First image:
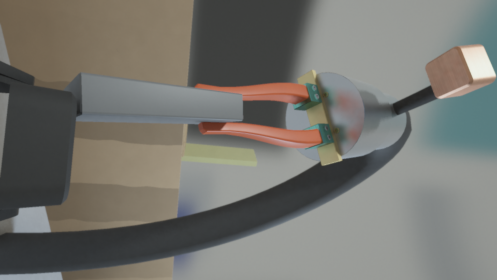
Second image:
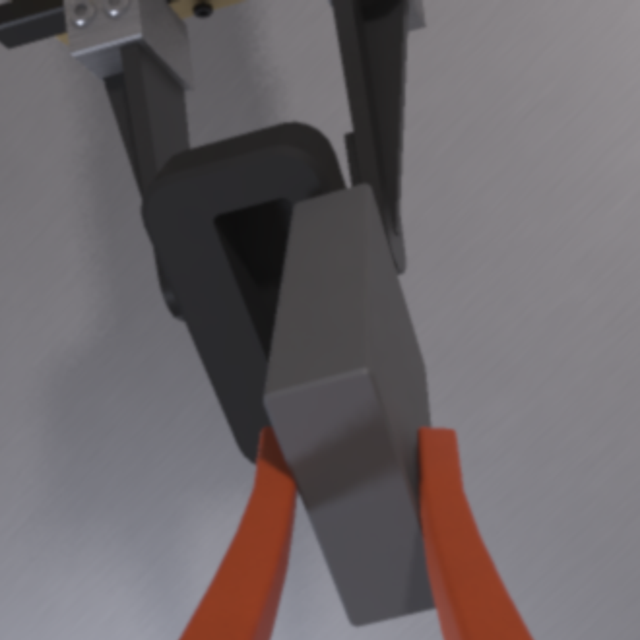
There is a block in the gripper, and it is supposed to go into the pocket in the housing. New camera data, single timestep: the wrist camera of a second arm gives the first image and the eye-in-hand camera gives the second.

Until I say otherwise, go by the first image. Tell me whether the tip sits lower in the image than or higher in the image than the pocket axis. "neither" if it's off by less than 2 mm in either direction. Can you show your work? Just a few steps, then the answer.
Tip at (70, 99), pocket at (61, 138)
Gap along the axis ≈ 1.8 mm
Pushed straight in, it lands at (65, 99)
Its miss has a component of 39.6 px up in the image
Scale that way ≈ 2.47 px/mm
Offset = 39.6 / 2.47 = 16.0 mm
Answer: Higher
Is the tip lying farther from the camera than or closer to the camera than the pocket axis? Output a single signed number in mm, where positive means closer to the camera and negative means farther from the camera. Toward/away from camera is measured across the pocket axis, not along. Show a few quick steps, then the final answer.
The first image: tip at (70, 99), pocket at (61, 138)
The second image: tip at (362, 290), pocket at (285, 303)
Let g be the gap along the axis, d the offset away from the first image's camera, and s the offset downward in the first image
s ≈ -16.1 mm
In the first image it looks 1.8 mm out along the axis: 0.99 g - 0.11 d - 0.01 s = 1.8
In the second image it looks -7.4 mm out along the axis: 0.46 g + 0.68 d + 0.58 s = -7.4
Solving: g = 1.8 mm, d = 1.6 mm
Answer: -1.6
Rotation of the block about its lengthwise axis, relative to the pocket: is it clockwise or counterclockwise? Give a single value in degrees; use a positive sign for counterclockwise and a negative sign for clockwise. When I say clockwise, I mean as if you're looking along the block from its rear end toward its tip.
-1
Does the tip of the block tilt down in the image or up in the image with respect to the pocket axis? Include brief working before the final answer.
Tip at (70, 99)
50 mm back along its center line: (181, 107)
If it were straight, that would be at (180, 116)
The difference has a component of 9.0 px up in the image
At about 1.83 px/mm, that's 9.0 / 1.83 = 4.9 mm
Its rear end leans asin(4.9 / 50) = 6° that way, so its tip points down in the image
Answer: Down
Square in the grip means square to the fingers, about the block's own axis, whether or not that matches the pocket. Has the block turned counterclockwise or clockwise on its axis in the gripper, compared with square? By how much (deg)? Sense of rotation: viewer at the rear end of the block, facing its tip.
Counterclockwise, 17°
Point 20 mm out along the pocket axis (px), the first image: (115, 142)
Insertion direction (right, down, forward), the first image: [-0.73, -0.08, -0.68]
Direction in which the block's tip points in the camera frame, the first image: [-0.73, 0.02, -0.68]
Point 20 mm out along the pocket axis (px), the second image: (269, 350)
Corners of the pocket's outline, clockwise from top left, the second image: (210, 216), (288, 195), (355, 384), (282, 400)
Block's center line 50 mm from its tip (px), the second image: (361, 414)
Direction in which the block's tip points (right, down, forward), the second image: [-0.01, -0.52, 0.86]
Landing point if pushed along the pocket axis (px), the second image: (363, 286)
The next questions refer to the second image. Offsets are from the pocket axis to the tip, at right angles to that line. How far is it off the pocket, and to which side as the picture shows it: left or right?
13.8 mm to the right
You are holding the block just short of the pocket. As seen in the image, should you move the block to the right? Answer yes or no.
No
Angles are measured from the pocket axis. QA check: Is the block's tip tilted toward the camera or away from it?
The tip is tilted 3° away from the camera.
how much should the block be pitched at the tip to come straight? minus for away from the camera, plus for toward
+3°
